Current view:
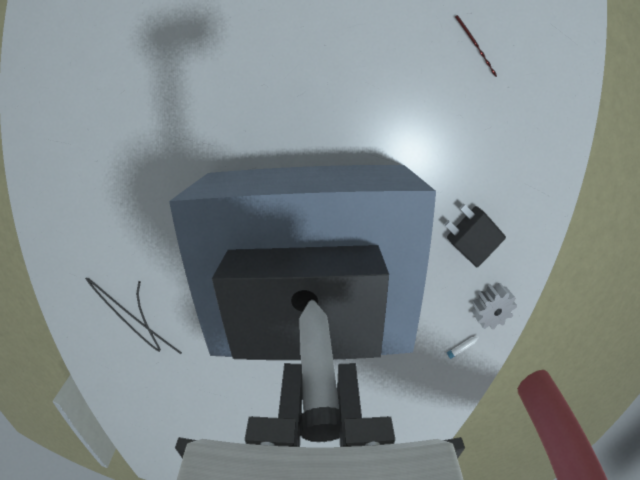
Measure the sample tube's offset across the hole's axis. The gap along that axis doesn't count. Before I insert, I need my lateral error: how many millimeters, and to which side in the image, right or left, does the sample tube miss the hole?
5 mm, right

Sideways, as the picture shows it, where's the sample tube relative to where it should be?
Too far right

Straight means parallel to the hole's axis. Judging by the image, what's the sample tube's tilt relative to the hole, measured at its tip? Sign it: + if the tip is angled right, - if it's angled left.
-4.6°

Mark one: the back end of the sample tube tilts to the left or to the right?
right

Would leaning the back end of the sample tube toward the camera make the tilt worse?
No

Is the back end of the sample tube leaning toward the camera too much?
No

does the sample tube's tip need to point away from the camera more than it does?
yes
